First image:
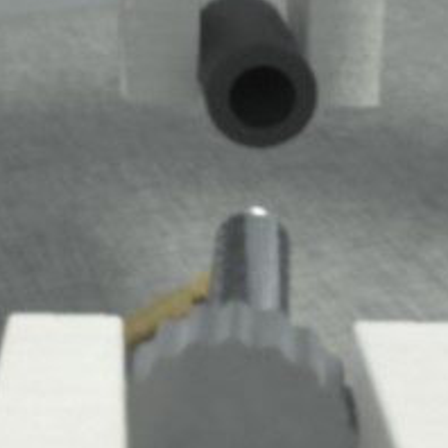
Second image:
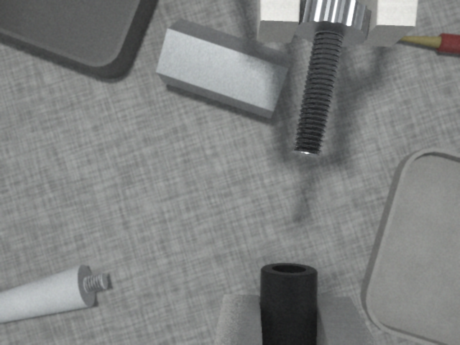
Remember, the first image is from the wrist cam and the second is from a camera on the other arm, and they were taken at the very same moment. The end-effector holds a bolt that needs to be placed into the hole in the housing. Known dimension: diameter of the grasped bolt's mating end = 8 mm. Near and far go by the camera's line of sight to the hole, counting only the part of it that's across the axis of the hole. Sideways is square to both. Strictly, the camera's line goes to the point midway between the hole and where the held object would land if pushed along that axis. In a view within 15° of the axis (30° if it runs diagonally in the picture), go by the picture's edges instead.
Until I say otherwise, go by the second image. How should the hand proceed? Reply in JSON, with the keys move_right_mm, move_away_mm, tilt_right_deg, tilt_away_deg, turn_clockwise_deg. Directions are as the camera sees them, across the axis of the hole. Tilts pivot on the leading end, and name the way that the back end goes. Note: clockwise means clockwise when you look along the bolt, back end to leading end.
{"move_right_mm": -4.0, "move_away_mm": -6.5, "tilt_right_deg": -10, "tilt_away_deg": -1, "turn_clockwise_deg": 0}
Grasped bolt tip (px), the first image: [253, 241]
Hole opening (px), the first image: [262, 97]
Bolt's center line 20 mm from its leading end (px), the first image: [244, 336]
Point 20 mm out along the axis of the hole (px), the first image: [288, 158]
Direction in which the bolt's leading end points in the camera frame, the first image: [0.19, -0.23, 0.95]
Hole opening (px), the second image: [288, 268]
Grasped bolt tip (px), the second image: [306, 155]
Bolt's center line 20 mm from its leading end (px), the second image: [320, 79]
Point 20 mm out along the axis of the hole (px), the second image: [290, 188]
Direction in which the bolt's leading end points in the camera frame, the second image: [-0.18, 0.98, 0.01]
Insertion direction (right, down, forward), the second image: [-0.01, 1.00, 0.01]
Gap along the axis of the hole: 28.4 mm
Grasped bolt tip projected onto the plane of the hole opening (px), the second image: [304, 263]
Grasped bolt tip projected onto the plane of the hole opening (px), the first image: [222, 141]
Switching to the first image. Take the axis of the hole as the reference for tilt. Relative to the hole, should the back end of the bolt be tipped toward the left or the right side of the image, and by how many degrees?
Toward the right side, 9 degrees
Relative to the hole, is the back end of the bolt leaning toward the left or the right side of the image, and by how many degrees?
Toward the left side, 9 degrees
